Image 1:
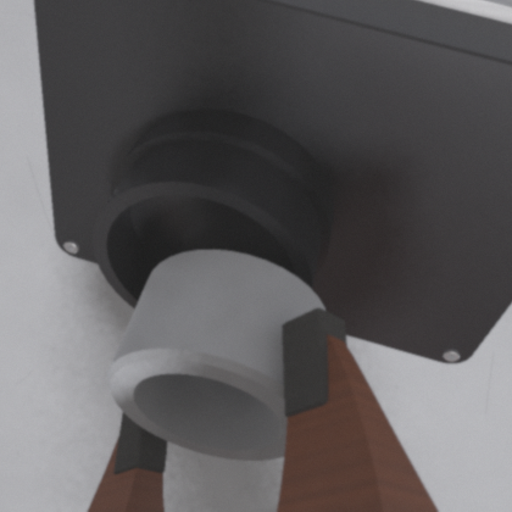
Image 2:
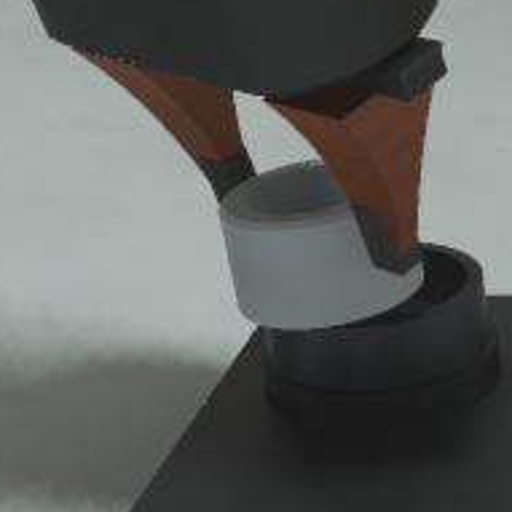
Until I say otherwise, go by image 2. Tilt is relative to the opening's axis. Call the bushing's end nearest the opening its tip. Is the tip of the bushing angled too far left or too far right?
Too far right

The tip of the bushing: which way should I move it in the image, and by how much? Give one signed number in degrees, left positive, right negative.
4°

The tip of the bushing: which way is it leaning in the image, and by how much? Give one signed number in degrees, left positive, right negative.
-4°

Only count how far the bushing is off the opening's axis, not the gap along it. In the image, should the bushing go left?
No

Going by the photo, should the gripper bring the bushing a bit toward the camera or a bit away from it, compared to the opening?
A bit away from the camera, 7 mm.

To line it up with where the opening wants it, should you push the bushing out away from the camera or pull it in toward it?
Push out

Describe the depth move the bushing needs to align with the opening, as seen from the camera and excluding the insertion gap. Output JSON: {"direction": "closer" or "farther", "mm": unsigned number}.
{"direction": "farther", "mm": 7}
